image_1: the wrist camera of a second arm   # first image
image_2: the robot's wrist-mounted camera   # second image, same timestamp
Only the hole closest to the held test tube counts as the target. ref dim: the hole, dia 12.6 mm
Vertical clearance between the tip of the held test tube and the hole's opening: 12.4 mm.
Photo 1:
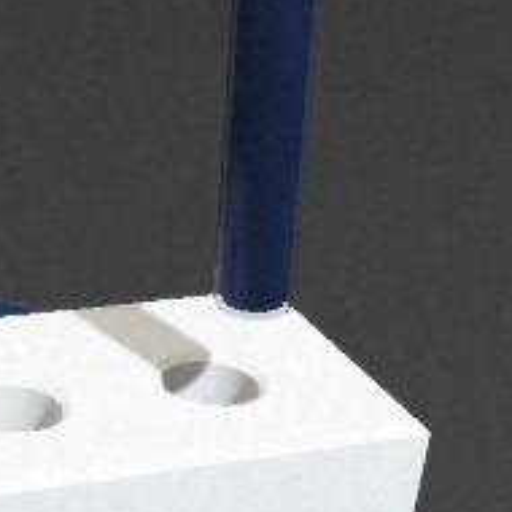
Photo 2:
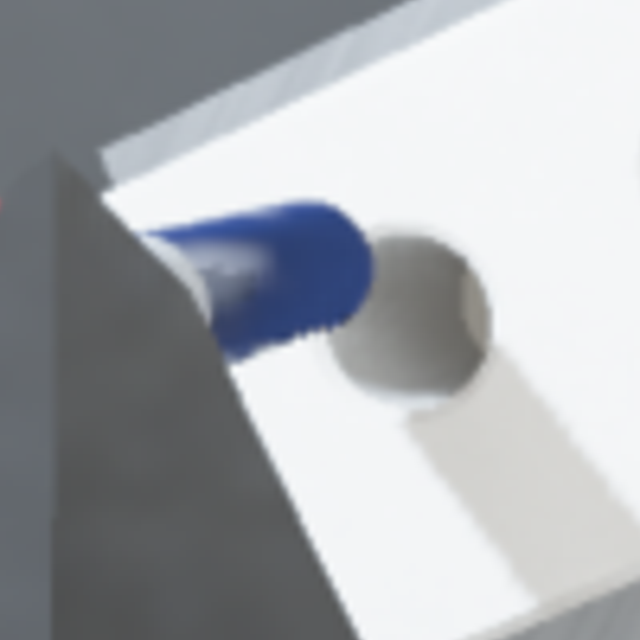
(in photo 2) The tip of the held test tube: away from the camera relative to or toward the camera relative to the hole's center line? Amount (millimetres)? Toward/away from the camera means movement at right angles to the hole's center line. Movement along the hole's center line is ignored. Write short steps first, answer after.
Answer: Photo 2: tip at (309, 265), hole at (404, 321)
Photo 1: tip at (252, 306), hole at (210, 378)
Let g be the gap along the axis, d the offset away from photo 2's camera, and s the offset downward in photo 2
s ≈ -4.8 mm
In photo 2 it looks 5.7 mm out along the axis: 0.27 g + 0.96 d + 0.03 s = 5.7
In photo 1 it looks 9.1 mm out along the axis: 0.89 g + 0.11 d + 0.45 s = 9.1
Solving: g = 12.3 mm, d = 2.6 mm
Answer: Away, 2.6 mm

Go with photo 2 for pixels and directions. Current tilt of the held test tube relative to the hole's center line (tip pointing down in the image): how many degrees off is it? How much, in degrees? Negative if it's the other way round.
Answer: -2

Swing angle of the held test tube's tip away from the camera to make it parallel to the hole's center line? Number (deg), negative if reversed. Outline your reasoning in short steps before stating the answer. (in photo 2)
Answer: If it were straight, the held test tube would be seen about 17° from end-on
It's seen about 14° from end-on
Its back end leans 17 - 14 = 3° toward the camera, so its tip points away from the camera
Answer: -3
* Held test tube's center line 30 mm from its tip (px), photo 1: (271, 59)
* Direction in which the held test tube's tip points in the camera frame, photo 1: [0.00, 0.88, 0.48]
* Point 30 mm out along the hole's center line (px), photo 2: (279, 343)
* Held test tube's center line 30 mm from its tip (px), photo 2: (197, 297)
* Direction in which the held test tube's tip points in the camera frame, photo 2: [0.25, 0.02, 0.97]
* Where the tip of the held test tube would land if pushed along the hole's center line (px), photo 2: (359, 259)
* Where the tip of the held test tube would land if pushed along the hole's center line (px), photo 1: (238, 397)

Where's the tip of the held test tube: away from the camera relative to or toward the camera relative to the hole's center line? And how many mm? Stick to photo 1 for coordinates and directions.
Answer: Toward, 4.0 mm
